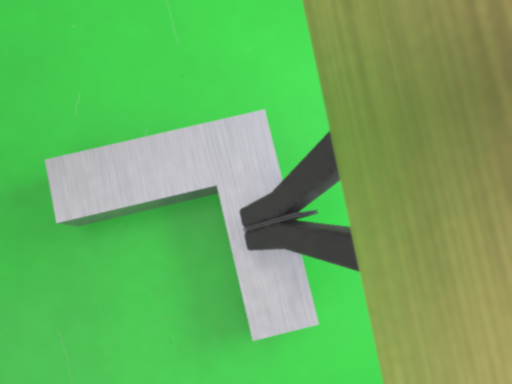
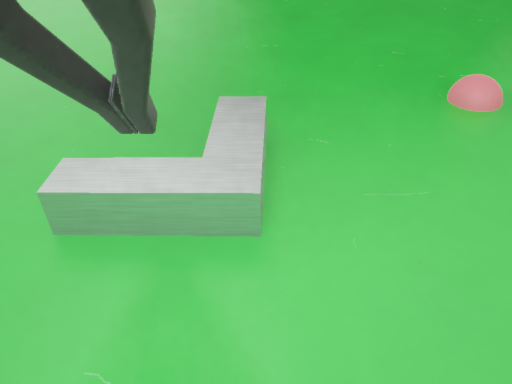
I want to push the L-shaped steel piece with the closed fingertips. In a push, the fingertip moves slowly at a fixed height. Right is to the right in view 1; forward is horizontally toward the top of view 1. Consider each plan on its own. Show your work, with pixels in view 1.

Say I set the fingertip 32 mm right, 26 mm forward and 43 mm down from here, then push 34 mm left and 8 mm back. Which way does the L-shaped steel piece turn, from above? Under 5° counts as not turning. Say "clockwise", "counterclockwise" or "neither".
Center of mass: (206, 203)
Path: (320, 179) to (249, 196)
The line of the push goes through the center of mass.
That leaves almost no lever to turn it.
Answer: neither

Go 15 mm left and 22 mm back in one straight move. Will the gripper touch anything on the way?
Path of the gripper's tip: (254, 228) to (213, 286)
Height above the table: 49 mm to 49 mm
Nothing is in the way.
Answer: No.

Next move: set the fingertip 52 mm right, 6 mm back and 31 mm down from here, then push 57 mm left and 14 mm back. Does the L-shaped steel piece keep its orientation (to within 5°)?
Center of mass: (206, 203)
Path: (371, 246) to (242, 277)
Looking along the push, its line passes 36 mm left of the center of mass.
Pushing on the left turns it clockwise.
Answer: No

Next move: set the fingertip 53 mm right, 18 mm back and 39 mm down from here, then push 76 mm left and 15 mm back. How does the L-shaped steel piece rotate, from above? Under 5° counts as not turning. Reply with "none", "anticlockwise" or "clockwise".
Center of mass: (206, 203)
Path: (368, 272) to (202, 306)
Looking along the push, its line passes 45 mm left of the center of mass.
Pushing on the left turns it clockwise.
Answer: clockwise

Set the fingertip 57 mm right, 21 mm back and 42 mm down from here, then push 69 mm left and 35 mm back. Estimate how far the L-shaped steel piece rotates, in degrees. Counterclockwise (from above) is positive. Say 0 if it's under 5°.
Center of mass: (206, 203)
Path: (375, 279) to (227, 359)
Looking along the push, its line passes 67 mm left of the center of mass.
Pushing on the left turns it clockwise.
Answer: -31

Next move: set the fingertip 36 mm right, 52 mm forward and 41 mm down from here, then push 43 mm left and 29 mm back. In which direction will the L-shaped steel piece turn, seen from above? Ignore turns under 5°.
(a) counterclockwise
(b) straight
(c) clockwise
Center of mass: (206, 203)
Path: (329, 125) to (240, 183)
The line of the push goes through the center of mass.
That leaves almost no lever to turn it.
Answer: b

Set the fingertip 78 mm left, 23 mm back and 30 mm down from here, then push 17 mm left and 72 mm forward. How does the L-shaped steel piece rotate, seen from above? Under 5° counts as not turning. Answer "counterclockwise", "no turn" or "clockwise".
Center of mass: (206, 203)
Path: (75, 284) to (45, 123)
Looking along the push, its line passes 63 mm left of the center of mass.
Pushing on the left turns it clockwise.
Answer: clockwise

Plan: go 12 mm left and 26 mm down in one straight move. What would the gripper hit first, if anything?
Path of the gripper's tip: (254, 228) to (226, 231)
Height above the table: 49 mm to 22 mm
After 24 mm, a finger hits the L-shaped steel piece at (243, 244).
Answer: The L-shaped steel piece
